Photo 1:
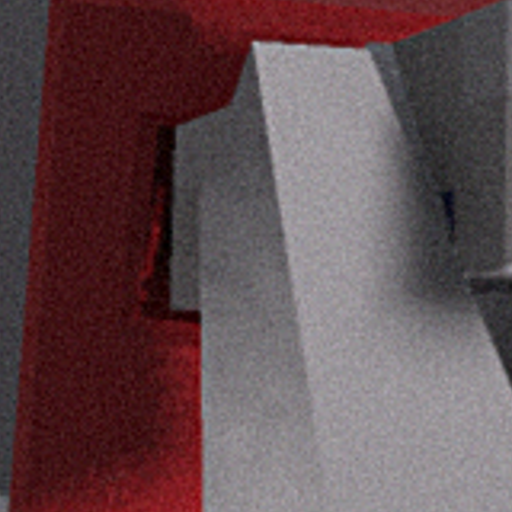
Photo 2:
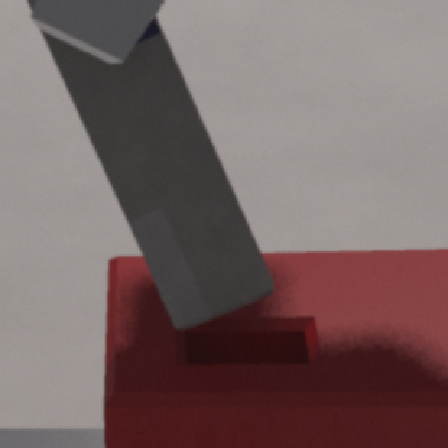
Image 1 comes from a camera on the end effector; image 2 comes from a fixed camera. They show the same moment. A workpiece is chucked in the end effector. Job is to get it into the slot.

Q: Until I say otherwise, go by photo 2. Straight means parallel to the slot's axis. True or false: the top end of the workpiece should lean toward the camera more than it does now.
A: True
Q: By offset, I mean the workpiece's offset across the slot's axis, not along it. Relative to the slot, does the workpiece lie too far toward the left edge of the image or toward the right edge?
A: It lies too far toward the left edge.
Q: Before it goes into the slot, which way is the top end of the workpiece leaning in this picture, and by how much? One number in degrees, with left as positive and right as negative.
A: 24°
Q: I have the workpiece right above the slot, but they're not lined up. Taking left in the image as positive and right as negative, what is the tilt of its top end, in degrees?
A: 24°
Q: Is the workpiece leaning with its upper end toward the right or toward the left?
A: Its upper end is leaning toward the left.
